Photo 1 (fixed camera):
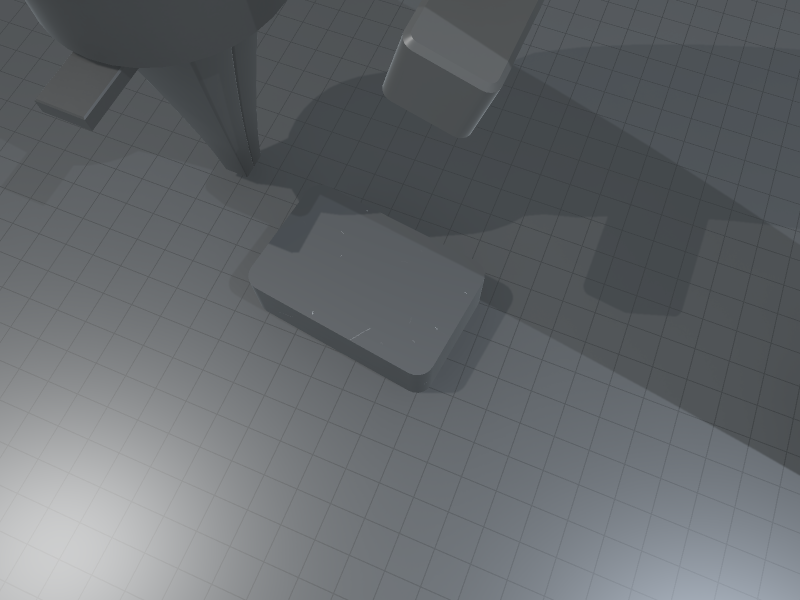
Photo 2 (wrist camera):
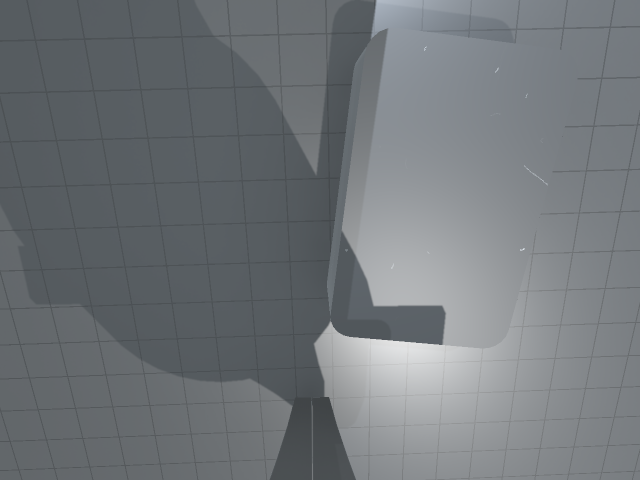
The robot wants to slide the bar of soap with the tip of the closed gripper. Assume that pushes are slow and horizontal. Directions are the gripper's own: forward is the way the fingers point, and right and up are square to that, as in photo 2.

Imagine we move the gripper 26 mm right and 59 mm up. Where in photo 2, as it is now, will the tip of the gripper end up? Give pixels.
(391, 255)

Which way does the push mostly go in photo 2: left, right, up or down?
up

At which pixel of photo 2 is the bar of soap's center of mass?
(430, 199)

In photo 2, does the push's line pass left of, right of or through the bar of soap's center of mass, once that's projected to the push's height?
Through it

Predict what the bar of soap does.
It slides along with almost no turn.
